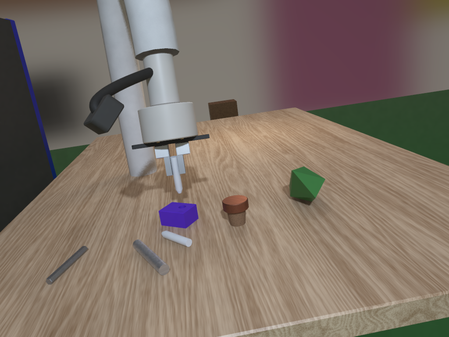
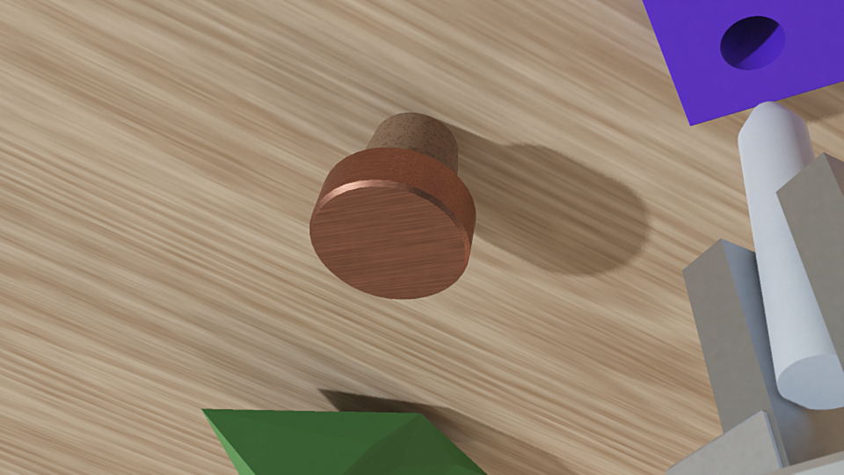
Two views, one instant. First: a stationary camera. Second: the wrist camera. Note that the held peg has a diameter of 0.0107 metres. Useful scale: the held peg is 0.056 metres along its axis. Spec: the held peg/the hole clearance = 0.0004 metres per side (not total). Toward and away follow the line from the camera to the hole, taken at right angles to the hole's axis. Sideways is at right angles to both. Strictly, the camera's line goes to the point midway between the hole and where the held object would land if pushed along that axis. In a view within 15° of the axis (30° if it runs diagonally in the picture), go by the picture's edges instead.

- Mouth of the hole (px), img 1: (182, 206)
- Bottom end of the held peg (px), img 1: (179, 192)
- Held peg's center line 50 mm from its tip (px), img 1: (174, 160)
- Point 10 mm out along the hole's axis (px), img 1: (181, 200)
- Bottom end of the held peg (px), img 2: (767, 114)
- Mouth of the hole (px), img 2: (752, 43)
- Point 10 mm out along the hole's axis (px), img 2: (758, 72)
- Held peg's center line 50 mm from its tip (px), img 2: (816, 343)
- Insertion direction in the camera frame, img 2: [0.16, -0.68, 0.72]
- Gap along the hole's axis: 23 mm
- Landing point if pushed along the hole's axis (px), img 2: (753, 44)
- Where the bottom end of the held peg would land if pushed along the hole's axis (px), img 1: (182, 206)

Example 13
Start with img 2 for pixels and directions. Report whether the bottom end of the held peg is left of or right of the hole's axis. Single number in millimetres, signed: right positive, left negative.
0

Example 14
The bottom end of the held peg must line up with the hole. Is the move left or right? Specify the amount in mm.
0 mm
